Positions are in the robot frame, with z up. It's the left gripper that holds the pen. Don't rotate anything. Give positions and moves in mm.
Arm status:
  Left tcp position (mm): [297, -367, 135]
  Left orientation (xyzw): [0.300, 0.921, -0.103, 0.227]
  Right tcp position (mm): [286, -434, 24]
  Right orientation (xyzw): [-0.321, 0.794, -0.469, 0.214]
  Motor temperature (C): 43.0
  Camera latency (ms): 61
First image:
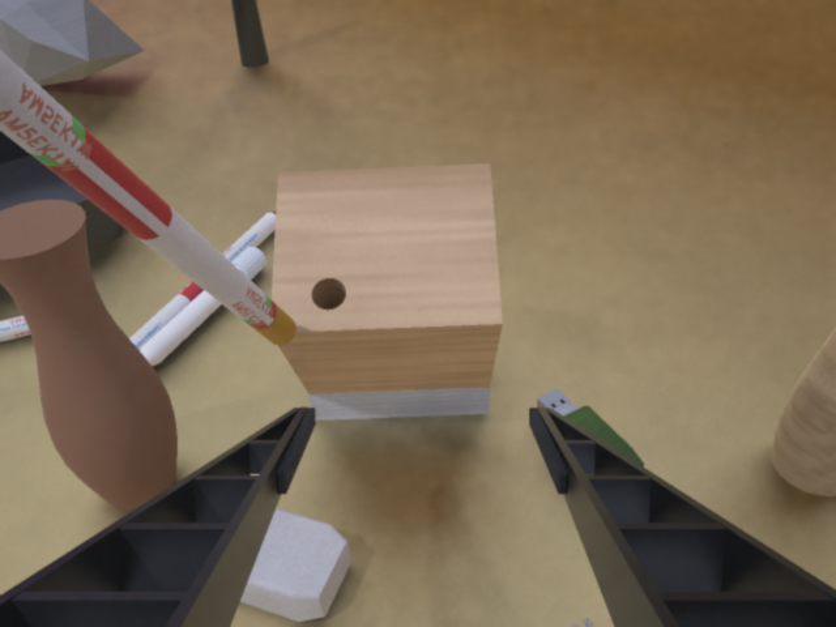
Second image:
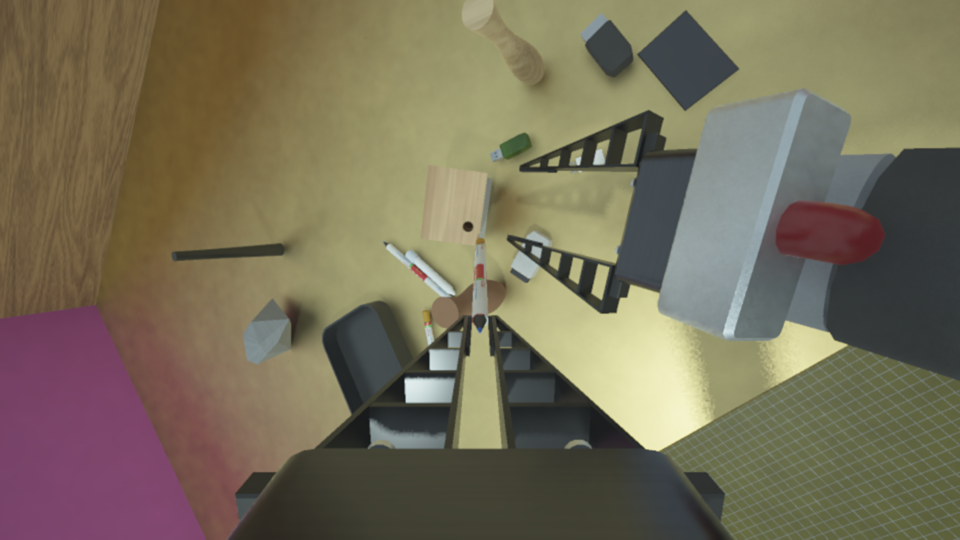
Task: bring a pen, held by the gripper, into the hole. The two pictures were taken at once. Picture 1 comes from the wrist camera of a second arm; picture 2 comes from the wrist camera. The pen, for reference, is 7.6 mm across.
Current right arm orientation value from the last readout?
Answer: [-0.321, 0.794, -0.469, 0.214]
